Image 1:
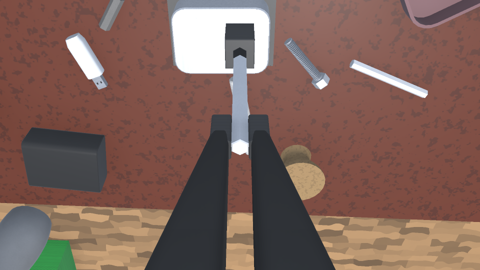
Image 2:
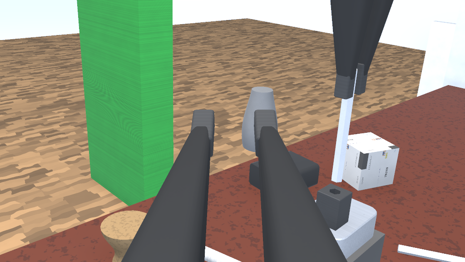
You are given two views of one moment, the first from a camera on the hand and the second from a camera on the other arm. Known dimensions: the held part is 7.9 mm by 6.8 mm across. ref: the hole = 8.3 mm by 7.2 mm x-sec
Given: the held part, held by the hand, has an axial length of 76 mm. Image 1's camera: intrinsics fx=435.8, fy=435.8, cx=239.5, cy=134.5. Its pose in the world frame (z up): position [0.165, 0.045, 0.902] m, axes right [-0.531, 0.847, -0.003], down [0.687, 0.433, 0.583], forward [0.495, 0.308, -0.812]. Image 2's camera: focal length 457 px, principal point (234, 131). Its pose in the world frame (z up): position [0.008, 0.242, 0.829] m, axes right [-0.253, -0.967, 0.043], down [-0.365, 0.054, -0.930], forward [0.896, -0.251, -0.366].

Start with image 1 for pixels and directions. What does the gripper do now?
It's lined up and straight, so slide it straight in.
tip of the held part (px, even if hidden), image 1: (240, 61)
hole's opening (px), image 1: (239, 54)
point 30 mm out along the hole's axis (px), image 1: (239, 80)
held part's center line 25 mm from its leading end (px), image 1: (240, 84)
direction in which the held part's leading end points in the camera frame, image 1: [0.00, -0.59, 0.81]
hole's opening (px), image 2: (335, 191)
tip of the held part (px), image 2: (336, 180)
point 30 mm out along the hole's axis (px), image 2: (340, 150)
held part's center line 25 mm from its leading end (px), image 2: (341, 146)
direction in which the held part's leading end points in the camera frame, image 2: [-0.04, 0.93, 0.37]
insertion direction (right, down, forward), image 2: [-0.04, 0.93, 0.37]
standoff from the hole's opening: 8.4 mm
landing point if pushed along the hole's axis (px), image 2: (334, 191)
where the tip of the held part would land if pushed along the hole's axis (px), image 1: (240, 54)
